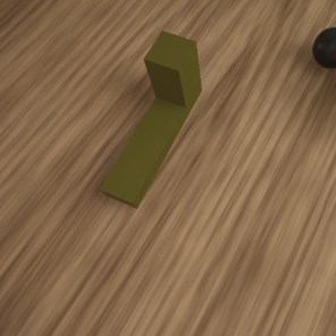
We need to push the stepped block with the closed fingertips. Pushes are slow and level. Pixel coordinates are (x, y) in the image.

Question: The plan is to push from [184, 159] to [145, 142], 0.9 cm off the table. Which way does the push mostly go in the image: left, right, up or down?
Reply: left

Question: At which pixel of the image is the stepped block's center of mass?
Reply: [164, 106]

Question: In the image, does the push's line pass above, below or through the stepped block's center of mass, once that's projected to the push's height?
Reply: Below it

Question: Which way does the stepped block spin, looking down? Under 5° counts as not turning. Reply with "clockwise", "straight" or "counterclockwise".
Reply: clockwise
